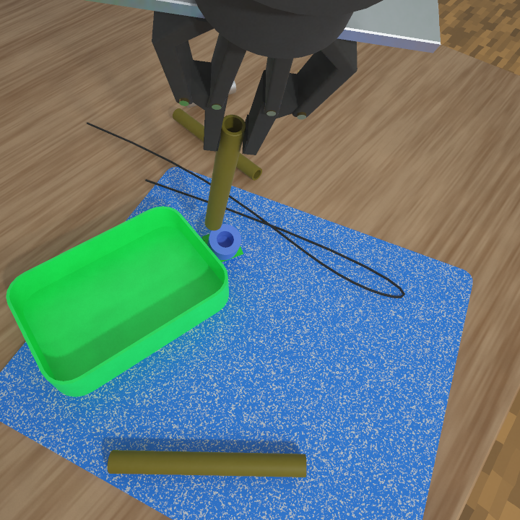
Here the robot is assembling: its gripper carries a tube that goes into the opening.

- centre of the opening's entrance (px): (225, 239)
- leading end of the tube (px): (213, 222)
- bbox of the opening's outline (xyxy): [216, 231, 233, 247]
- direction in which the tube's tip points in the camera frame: [-0.18, 0.34, 0.92]
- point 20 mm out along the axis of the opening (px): (227, 232)

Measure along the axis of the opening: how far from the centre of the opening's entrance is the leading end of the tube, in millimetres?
Unclear at this size: about 0 to 39 mm. A closer look would settle it.
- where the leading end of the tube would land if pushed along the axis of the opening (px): (211, 230)
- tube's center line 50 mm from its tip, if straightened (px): (219, 200)

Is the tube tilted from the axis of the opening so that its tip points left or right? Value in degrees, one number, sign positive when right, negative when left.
1

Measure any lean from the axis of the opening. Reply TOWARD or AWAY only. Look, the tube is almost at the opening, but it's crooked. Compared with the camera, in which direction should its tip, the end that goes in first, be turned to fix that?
AWAY

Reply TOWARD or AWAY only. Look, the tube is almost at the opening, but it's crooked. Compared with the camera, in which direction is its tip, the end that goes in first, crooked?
TOWARD

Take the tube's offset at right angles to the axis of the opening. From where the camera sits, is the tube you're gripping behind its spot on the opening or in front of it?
Behind

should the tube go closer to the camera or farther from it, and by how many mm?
closer to the camera, 4 mm

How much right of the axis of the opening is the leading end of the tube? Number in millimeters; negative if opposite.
-14

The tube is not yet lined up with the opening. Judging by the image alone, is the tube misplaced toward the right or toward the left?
Toward the left
